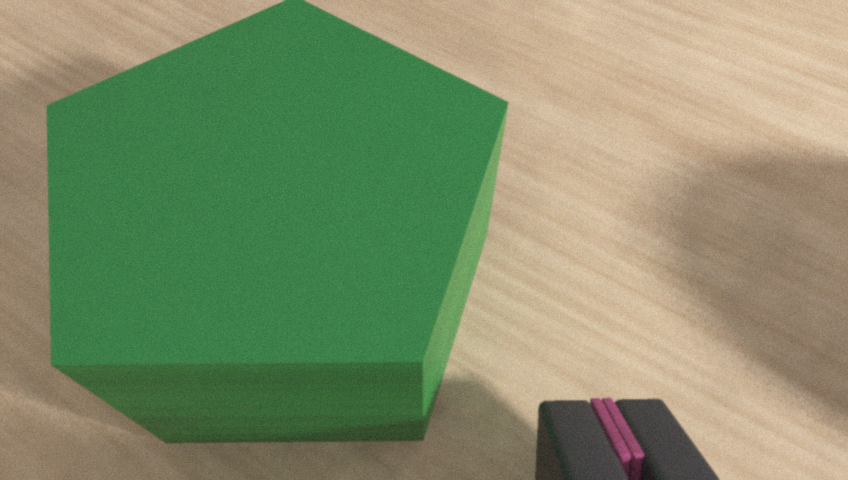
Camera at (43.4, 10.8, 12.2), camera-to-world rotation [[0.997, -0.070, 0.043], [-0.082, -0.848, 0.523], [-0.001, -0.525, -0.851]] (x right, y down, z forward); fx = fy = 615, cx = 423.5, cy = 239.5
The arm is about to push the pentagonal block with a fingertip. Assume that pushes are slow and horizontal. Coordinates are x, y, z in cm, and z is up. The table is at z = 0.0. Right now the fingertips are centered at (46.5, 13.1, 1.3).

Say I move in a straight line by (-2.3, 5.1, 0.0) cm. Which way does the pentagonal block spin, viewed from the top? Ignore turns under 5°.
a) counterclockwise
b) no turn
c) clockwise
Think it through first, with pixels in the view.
The push goes from (596, 446) to (435, 212).
In the view, it goes mostly up.
The center of mass is at (292, 233). Projected to the push's height, it's at (300, 255).
The push's line passes right of the center of mass.
Pushing up, right of the center of mass, turns it counterclockwise.
Answer: a

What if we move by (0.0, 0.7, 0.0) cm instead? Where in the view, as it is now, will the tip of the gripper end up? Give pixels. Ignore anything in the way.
(587, 403)

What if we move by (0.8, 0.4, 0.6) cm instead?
(647, 406)
